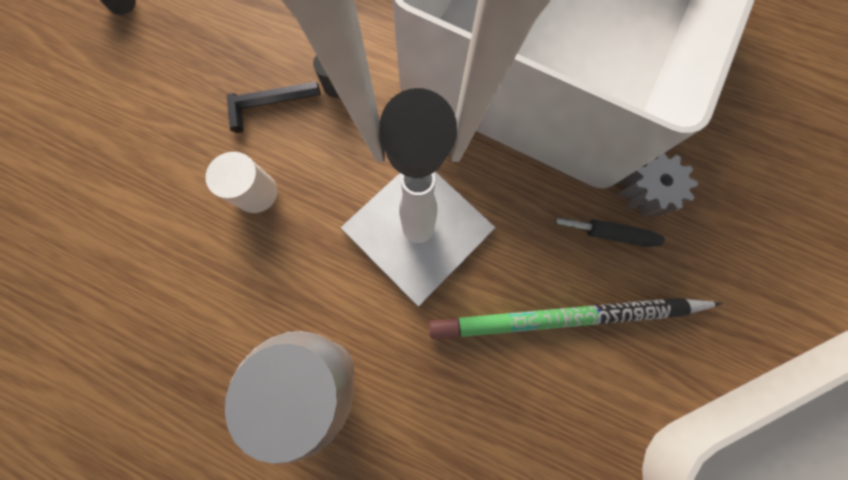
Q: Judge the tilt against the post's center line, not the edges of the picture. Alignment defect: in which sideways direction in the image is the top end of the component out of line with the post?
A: Right
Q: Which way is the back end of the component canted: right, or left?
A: It's canted right.
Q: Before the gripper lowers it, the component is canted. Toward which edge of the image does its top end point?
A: Right
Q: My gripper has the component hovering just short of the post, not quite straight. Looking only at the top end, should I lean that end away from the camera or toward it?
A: Away from the camera.
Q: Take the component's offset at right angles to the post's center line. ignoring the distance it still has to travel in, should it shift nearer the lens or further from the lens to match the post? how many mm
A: nearer the lens, 1.2 mm
